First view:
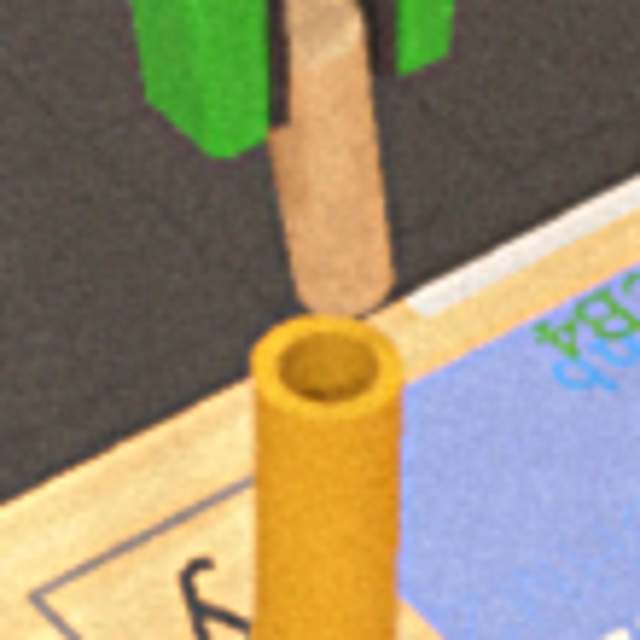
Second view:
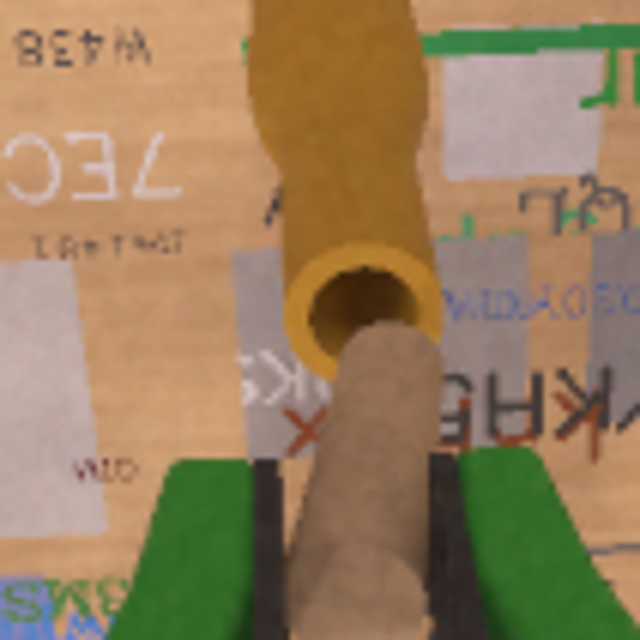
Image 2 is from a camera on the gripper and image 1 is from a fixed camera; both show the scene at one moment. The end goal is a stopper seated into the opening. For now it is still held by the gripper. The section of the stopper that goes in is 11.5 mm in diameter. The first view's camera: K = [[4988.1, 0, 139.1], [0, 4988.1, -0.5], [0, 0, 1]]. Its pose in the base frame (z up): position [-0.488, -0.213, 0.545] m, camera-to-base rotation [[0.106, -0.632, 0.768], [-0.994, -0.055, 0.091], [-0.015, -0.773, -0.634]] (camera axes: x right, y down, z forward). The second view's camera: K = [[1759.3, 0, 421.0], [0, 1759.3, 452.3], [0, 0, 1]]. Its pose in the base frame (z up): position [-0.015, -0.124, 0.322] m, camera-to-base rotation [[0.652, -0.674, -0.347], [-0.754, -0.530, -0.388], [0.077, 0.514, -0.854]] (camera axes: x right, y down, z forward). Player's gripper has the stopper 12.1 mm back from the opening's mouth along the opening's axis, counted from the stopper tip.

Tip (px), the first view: (344, 281)
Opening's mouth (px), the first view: (328, 367)
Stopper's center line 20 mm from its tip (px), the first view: (325, 158)
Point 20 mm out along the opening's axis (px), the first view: (329, 237)
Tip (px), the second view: (391, 369)
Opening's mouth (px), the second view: (364, 317)
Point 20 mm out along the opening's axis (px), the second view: (374, 409)
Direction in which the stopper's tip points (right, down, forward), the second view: [0.07, -0.52, 0.85]
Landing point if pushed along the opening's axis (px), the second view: (384, 316)
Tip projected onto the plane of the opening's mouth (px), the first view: (343, 359)
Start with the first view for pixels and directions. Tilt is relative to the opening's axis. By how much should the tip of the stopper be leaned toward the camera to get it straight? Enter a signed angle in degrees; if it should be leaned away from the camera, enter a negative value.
5°
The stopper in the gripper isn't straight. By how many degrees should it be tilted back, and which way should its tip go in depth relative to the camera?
5°, tip toward the camera
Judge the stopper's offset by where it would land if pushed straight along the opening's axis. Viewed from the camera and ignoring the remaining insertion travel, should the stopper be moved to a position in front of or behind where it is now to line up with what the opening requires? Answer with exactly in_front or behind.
in_front
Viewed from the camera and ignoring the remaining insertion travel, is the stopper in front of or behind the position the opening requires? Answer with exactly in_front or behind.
behind
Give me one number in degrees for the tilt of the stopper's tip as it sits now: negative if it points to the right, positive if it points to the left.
-7°
